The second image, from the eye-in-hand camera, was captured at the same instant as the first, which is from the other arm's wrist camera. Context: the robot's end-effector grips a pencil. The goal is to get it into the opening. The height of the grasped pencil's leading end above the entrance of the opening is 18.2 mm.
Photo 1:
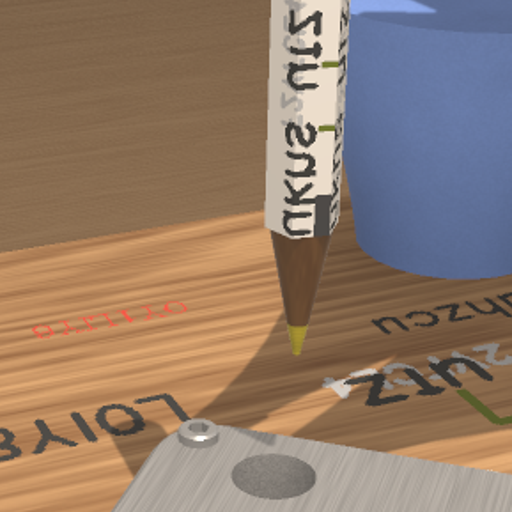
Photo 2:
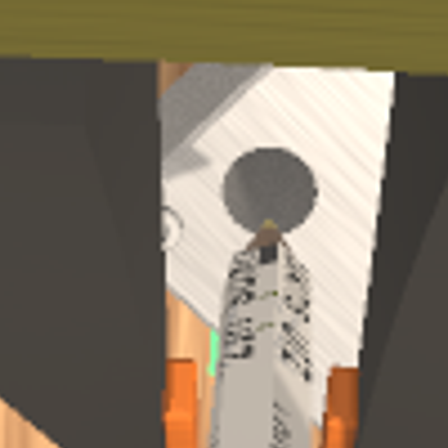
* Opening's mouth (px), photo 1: x=273, y=476
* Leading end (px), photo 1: x=296, y=353
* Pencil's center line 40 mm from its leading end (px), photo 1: x=308, y=50
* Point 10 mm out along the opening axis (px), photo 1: x=276, y=411
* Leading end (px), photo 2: x=269, y=223
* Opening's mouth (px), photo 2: x=269, y=191
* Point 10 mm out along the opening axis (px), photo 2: x=268, y=220
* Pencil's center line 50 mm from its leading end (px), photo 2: x=260, y=416
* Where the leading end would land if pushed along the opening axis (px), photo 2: x=271, y=171
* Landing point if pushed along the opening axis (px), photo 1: x=291, y=472

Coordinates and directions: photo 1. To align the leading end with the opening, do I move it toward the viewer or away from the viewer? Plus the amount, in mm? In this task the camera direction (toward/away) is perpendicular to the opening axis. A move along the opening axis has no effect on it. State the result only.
Toward, 1 mm

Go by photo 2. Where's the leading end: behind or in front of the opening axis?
In front

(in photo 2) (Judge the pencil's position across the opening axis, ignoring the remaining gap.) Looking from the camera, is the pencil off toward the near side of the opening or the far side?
Near side
